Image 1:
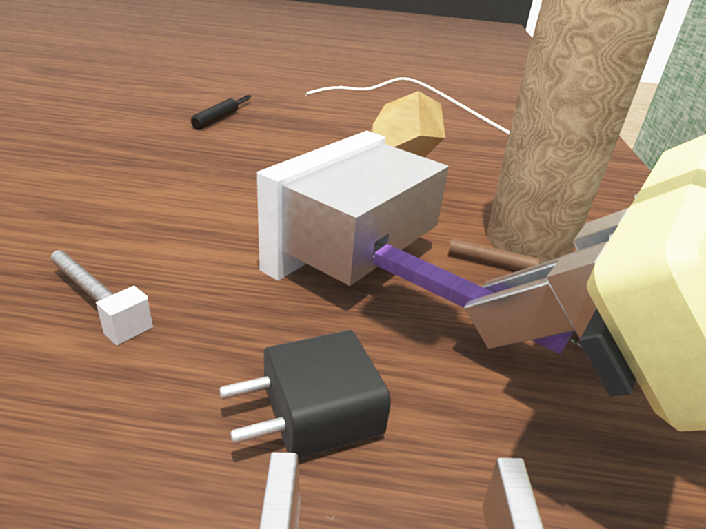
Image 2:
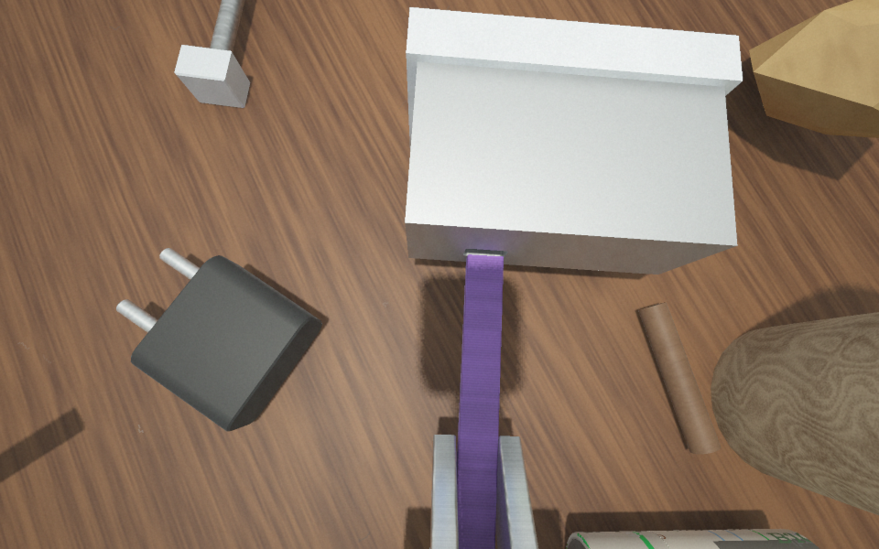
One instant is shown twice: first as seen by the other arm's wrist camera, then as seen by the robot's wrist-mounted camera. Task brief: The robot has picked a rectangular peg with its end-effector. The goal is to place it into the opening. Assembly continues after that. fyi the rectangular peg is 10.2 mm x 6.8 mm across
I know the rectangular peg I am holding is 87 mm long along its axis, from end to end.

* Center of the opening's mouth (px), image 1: [380, 245]
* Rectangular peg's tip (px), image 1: [380, 254]
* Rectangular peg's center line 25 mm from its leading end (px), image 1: [427, 276]
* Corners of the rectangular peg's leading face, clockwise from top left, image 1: [374, 252], [387, 243], [386, 255], [373, 264]
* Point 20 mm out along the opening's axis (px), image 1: [418, 262]
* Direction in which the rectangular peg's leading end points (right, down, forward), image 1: [-0.79, -0.39, 0.48]
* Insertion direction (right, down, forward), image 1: [-0.79, -0.39, 0.48]
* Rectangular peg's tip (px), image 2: [484, 258]
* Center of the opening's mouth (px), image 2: [485, 253]
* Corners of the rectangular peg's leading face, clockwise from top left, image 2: [467, 254], [504, 256], [500, 261], [465, 259]
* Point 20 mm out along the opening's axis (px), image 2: [482, 325]
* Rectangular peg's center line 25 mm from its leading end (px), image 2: [481, 346]
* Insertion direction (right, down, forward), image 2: [0.06, -0.98, 0.20]
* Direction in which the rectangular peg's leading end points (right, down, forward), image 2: [0.06, -0.98, 0.20]
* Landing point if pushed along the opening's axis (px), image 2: [484, 257]
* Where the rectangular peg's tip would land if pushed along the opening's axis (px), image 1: [380, 254]
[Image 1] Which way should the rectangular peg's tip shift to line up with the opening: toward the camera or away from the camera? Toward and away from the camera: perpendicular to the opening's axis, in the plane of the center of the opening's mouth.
Toward
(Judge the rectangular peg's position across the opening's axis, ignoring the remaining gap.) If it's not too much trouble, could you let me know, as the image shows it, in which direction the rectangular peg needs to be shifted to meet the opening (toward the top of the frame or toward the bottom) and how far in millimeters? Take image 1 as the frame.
Toward the top of the frame, 3.6 mm
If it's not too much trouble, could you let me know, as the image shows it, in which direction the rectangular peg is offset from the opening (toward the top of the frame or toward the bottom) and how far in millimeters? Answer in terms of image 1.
Toward the bottom of the frame, 3.6 mm
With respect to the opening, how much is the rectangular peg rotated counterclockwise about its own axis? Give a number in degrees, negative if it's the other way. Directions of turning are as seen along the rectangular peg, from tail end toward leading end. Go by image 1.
2
